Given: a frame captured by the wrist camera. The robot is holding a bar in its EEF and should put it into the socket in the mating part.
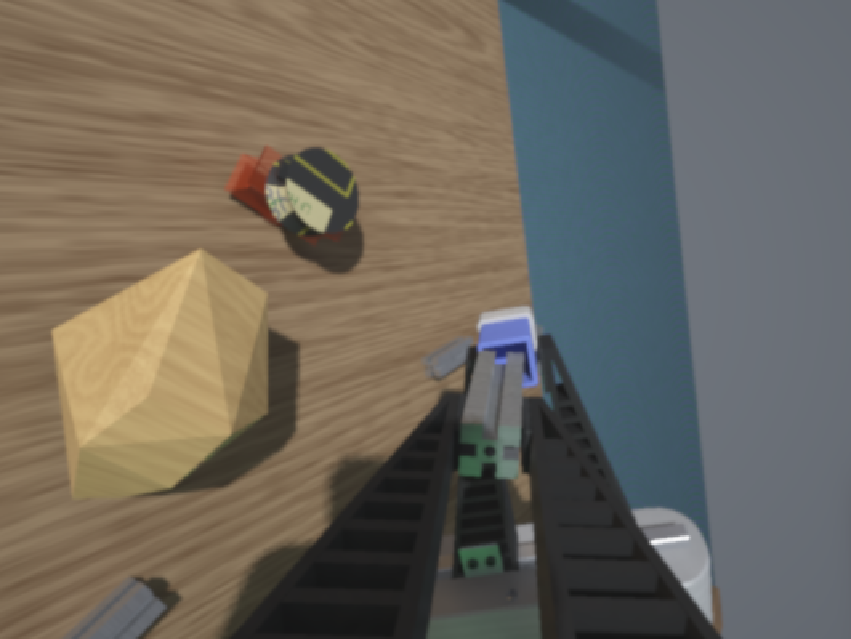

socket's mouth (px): [508, 365]
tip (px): [500, 372]
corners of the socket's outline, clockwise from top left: [482, 348], [526, 341], [533, 382], [489, 388]
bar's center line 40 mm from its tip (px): [491, 439]
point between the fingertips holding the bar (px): [493, 414]
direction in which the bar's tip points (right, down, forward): [0.04, -0.27, 0.96]
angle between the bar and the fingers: 3.3 degrees
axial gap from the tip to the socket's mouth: 5.4 mm
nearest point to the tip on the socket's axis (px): [507, 371]
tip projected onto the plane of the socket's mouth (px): [500, 365]

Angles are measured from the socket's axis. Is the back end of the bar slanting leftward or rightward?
It slants leftward.

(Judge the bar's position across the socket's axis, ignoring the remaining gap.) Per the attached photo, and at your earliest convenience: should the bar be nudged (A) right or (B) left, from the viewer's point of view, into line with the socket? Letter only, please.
A

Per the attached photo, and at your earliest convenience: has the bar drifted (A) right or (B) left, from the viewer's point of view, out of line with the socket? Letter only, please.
B

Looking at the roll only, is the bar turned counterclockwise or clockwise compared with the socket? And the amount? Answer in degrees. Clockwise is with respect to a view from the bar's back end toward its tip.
clockwise, 12.5 degrees
